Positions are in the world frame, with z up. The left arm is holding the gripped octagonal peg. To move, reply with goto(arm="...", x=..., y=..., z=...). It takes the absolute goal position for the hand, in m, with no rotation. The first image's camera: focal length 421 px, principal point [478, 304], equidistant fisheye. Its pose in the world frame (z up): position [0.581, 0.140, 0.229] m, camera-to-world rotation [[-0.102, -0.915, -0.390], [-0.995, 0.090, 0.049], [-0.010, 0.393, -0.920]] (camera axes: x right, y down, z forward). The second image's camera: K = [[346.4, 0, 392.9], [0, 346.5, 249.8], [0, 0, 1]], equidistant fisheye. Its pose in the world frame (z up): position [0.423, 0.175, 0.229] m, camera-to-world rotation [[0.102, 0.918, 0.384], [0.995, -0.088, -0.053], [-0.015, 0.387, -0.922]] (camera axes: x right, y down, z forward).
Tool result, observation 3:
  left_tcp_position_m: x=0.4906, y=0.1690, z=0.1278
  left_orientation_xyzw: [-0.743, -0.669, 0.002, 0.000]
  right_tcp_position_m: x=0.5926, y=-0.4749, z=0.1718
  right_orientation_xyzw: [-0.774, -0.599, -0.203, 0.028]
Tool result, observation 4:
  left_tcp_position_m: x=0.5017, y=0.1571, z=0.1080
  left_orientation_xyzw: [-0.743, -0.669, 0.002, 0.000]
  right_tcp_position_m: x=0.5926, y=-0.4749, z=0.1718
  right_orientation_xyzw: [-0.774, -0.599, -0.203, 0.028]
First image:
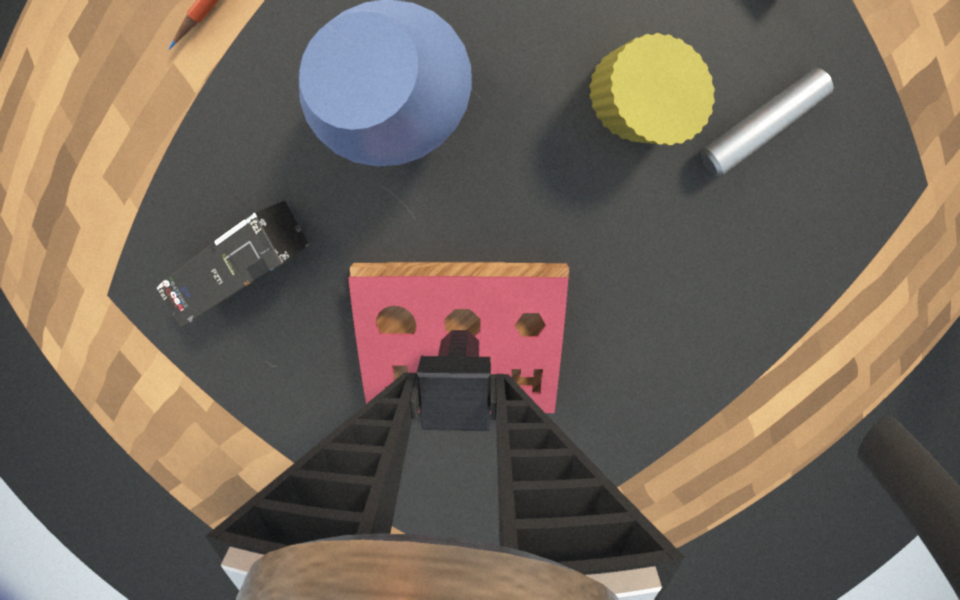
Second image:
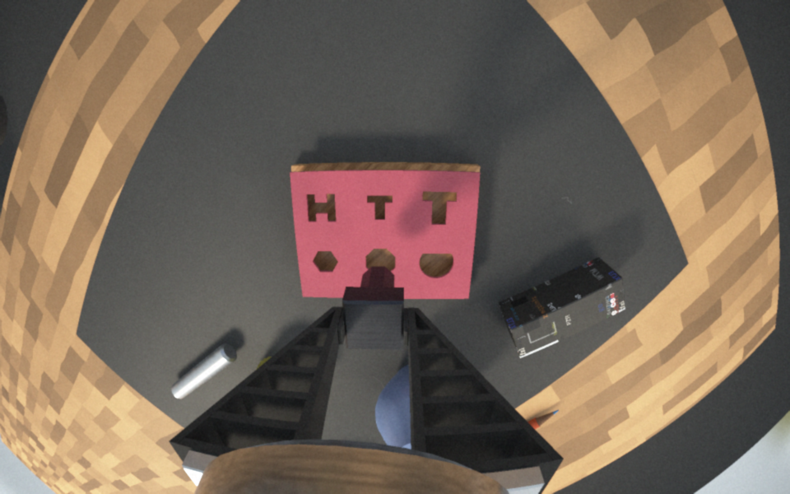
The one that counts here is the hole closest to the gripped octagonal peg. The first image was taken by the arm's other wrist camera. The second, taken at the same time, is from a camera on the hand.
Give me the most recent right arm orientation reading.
[-0.774, -0.599, -0.203, 0.028]
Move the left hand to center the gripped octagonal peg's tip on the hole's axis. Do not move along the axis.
goto(arm="left", x=0.5014, y=0.1571, z=0.1080)
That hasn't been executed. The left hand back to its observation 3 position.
goto(arm="left", x=0.4906, y=0.1690, z=0.1278)
